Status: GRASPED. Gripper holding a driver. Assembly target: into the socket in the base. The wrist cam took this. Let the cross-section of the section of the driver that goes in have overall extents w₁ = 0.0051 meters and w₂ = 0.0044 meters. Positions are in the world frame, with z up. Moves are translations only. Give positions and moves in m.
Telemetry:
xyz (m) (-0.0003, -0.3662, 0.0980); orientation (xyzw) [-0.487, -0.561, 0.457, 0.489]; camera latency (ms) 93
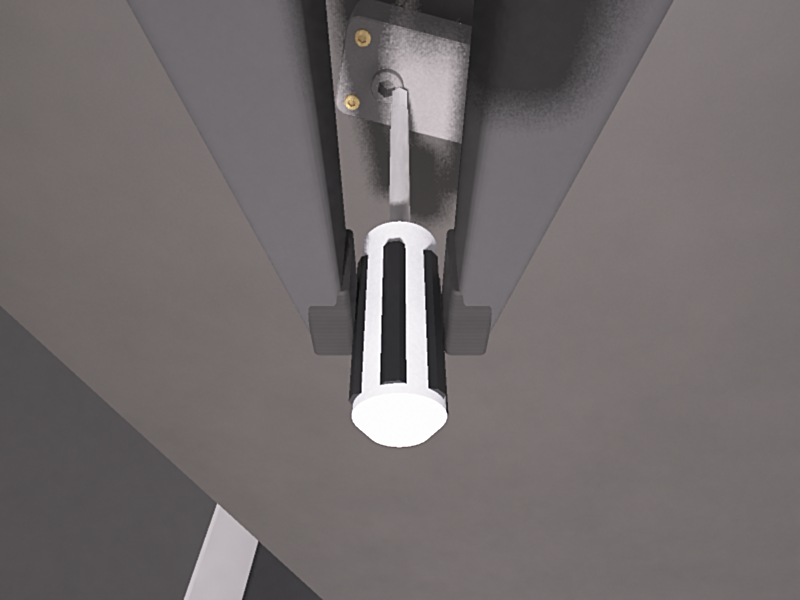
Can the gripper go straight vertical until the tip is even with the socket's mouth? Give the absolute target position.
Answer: (-0.0003, -0.3662, 0.0965)
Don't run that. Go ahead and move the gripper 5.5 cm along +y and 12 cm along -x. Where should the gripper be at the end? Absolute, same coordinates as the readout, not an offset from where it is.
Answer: (-0.1203, -0.3112, 0.0980)
